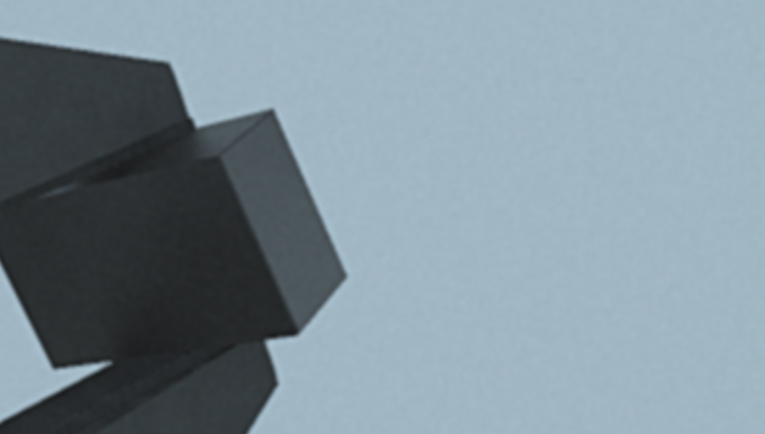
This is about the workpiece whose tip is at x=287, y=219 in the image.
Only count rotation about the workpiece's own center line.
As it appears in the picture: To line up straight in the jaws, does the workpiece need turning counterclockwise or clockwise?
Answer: Clockwise
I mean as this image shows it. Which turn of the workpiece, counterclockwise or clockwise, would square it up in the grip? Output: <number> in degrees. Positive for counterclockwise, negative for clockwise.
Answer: -7
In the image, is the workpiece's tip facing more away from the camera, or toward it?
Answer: Toward
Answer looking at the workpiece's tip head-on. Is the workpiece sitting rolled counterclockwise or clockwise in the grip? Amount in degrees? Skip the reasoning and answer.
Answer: Counterclockwise, 7 degrees
